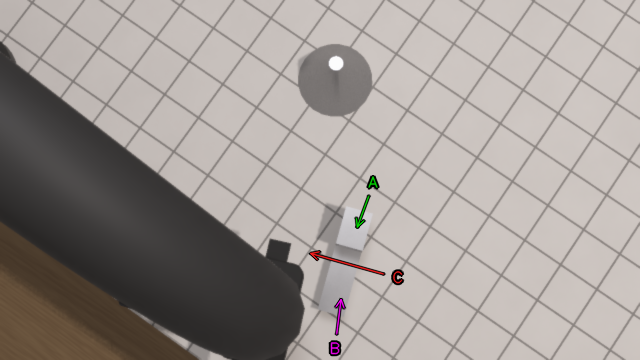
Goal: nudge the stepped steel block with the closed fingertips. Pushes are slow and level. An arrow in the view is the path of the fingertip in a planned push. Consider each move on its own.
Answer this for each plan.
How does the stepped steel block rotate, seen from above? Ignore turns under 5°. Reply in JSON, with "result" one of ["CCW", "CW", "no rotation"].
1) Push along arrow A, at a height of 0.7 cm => {"result": "no rotation"}
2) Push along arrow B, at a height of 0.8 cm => {"result": "no rotation"}
